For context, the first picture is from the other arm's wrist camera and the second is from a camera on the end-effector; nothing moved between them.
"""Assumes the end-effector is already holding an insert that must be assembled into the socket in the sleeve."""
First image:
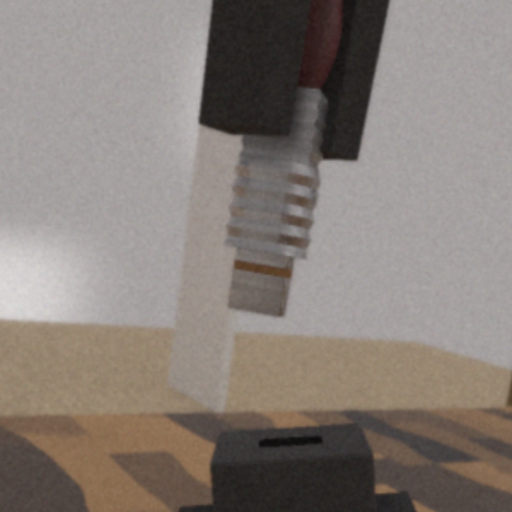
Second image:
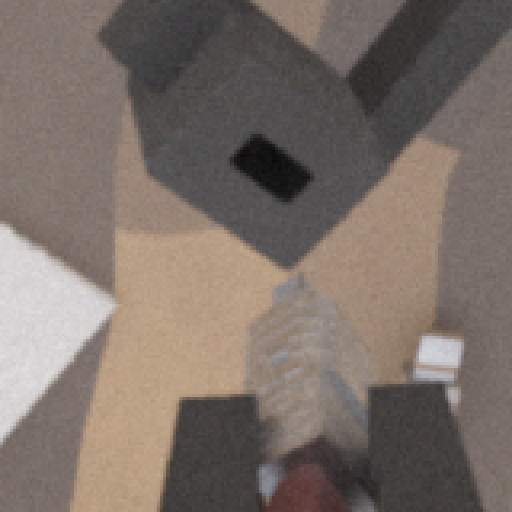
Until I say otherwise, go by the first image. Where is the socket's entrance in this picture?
[290, 441]
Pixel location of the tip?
[256, 312]
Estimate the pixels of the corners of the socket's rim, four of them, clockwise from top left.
[259, 439], [321, 435], [323, 443], [258, 448]
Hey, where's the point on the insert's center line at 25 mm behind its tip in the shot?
[282, 147]
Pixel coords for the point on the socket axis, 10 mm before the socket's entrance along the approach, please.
[286, 377]
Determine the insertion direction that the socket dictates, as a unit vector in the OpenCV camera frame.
[0.06, 0.98, 0.16]
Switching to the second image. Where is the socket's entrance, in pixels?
[272, 169]
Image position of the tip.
[307, 309]
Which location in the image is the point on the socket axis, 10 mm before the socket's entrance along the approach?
[289, 213]
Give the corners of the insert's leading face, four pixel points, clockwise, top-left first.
[271, 288], [301, 271], [342, 330], [313, 347]
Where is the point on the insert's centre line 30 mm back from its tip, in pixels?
[317, 476]
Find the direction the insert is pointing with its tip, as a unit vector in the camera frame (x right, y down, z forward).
[-0.04, -0.33, 0.94]
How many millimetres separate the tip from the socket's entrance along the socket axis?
19.5 mm
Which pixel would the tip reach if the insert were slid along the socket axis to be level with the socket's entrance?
[271, 213]
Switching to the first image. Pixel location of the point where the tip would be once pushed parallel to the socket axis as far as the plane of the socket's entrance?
[264, 436]
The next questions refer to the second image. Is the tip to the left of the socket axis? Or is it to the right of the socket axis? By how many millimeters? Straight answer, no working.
Left, 1.9 mm
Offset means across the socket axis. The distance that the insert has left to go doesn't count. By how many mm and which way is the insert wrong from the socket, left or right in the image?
1.9 mm left
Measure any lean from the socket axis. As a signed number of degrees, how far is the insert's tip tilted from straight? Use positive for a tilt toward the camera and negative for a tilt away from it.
-10.9°
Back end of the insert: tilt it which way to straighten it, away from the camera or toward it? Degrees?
Away from the camera, 10.9°
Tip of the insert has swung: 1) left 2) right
2
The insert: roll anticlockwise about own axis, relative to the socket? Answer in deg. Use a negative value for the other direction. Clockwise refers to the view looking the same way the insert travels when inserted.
-14.8
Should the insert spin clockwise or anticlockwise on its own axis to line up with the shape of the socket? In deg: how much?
Anticlockwise, 14.8 degrees
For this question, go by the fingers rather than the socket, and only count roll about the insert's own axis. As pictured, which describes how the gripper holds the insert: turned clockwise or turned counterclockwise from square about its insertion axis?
It's held turned counterclockwise from square.
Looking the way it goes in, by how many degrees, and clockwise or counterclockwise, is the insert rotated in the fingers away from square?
It's rotated 28.9° counterclockwise away from square.
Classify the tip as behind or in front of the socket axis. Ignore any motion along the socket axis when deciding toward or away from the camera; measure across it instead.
Behind
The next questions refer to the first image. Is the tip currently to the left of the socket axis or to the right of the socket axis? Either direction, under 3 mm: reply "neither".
Left
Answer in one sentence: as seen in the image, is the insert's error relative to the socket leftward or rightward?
Its error is leftward.
